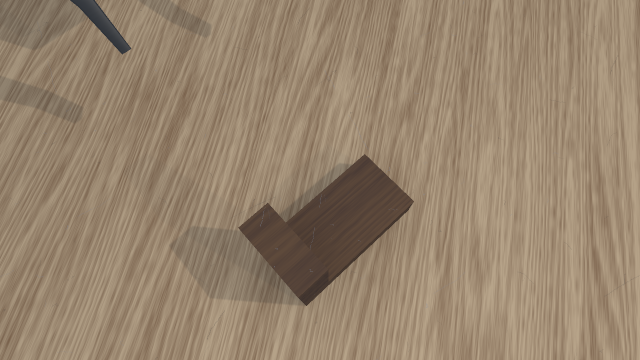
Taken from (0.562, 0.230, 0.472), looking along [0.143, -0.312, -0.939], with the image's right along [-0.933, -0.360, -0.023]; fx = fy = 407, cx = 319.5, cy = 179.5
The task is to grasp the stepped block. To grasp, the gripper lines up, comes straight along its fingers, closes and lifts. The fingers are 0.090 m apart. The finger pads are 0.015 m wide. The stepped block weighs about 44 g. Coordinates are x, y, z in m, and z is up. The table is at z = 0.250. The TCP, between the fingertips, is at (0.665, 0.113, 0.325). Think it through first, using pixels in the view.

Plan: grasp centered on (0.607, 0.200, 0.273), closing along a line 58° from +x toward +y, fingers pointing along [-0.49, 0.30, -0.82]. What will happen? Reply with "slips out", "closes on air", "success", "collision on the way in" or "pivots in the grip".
Open fingertips: (190, 290) and (338, 181)
Their height above the table: 0.023 m
Way in: clear.
The fingers overlap it by 0.011 m from their tips.
Width at the pads: 0.015 m
Once gripped, the pads press on it head-on.
Weight: about 44 g
Center of mass: (321, 237)
The pads can hold that.
Answer: success
